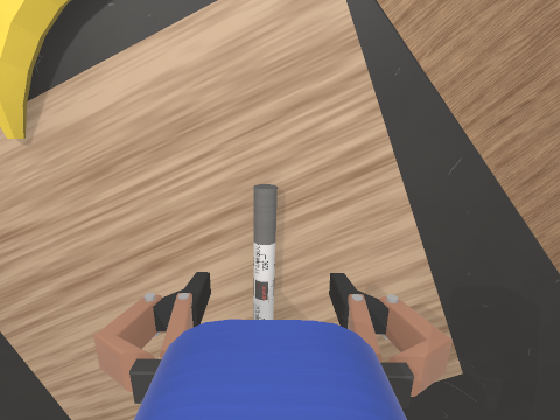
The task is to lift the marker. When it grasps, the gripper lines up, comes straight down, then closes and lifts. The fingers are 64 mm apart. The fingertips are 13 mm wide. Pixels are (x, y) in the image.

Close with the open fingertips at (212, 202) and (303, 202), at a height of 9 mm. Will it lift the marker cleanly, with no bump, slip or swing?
Yes
